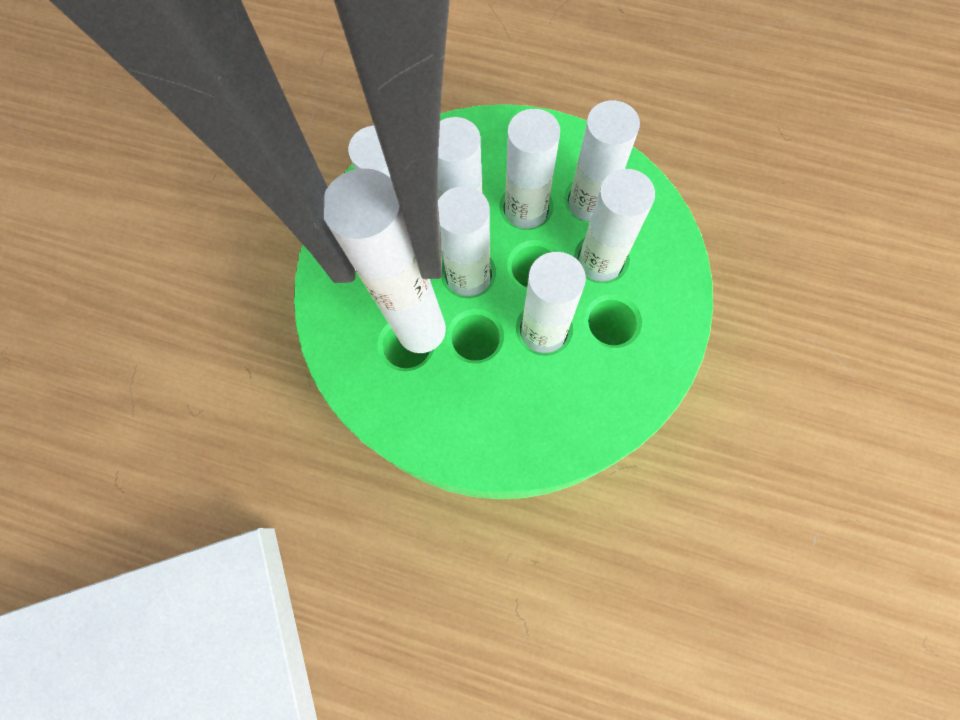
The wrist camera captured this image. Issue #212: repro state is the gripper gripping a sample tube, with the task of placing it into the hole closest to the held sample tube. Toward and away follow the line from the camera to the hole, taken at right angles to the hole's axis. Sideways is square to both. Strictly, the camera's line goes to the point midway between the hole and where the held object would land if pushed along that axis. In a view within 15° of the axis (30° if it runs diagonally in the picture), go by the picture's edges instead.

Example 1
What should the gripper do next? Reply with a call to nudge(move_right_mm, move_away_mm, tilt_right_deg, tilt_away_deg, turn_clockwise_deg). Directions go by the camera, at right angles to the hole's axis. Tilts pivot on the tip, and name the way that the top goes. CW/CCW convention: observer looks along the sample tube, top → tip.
nudge(-6.7, 3.1, 2, -1, 0)
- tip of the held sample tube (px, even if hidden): [421, 330]
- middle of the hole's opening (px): [406, 343]
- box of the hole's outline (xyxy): [381, 320, 430, 367]
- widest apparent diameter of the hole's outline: 49 px
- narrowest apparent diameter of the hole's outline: 46 px
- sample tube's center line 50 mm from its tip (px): [391, 267]
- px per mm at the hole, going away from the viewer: 2.6
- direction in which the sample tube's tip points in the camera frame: [0.06, 0.28, 0.96]
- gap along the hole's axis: 15.1 mm
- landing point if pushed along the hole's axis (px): [426, 344]
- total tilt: 2°
